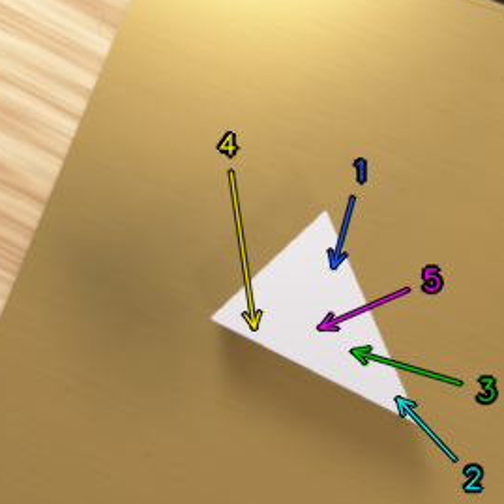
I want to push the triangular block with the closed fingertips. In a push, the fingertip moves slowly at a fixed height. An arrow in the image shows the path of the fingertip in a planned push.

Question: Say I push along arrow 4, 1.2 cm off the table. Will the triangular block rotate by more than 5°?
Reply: Yes
